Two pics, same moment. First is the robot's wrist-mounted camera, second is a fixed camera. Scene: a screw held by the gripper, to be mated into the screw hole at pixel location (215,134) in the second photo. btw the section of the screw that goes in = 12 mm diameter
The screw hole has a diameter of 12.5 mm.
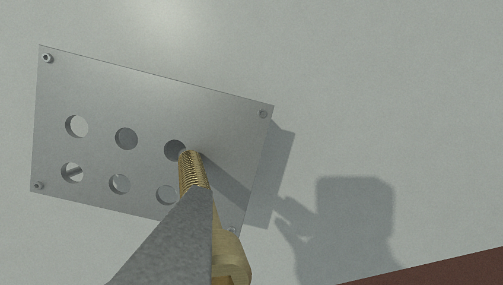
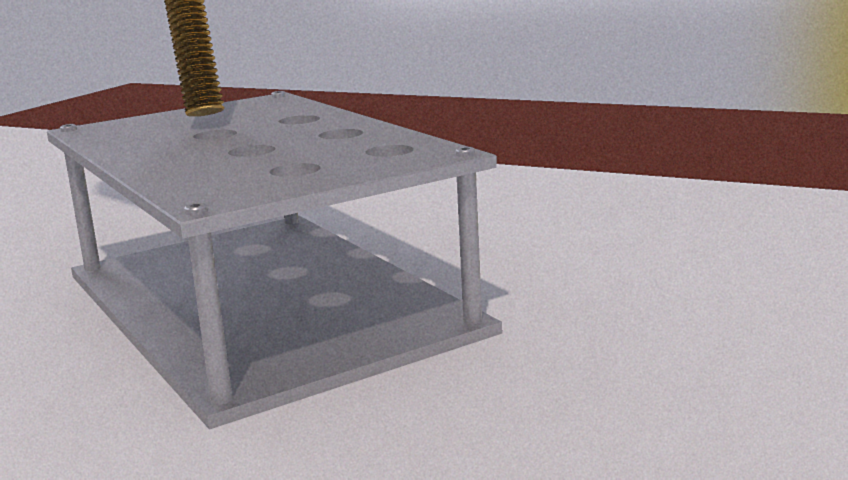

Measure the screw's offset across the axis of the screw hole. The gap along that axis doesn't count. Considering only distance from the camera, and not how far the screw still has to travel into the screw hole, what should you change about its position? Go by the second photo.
Move it closer to the camera
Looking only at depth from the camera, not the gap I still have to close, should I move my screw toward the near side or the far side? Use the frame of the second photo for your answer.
Toward the near side.
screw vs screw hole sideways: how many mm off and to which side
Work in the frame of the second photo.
2.0 mm, left
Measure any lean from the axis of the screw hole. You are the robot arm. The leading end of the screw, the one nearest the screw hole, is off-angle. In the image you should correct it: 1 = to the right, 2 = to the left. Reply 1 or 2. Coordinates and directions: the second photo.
2
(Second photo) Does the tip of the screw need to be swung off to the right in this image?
No.
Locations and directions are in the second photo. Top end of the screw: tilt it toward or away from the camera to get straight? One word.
toward
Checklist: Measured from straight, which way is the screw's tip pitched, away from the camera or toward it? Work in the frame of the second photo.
The tip is pitched 21° toward the camera.
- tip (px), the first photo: (189, 159)
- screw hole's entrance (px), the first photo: (175, 150)
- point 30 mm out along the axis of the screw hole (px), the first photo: (148, 167)
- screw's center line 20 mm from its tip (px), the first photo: (192, 177)
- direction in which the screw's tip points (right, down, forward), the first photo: [-0.33, -0.32, 0.89]
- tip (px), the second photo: (205, 112)
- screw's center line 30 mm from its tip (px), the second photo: (186, 13)
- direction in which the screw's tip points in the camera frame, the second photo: [0.19, 0.98, -0.03]
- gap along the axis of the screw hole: 4.9 mm
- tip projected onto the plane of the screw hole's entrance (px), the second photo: (207, 128)
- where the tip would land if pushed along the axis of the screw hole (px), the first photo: (192, 157)
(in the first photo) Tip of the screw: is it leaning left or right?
Left.
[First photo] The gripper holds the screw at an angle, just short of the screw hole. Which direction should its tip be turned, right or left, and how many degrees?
Right, 20 degrees
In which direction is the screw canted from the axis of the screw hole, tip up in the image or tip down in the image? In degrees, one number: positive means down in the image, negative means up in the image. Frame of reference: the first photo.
-9
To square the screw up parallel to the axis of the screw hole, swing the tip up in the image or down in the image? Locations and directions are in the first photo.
down
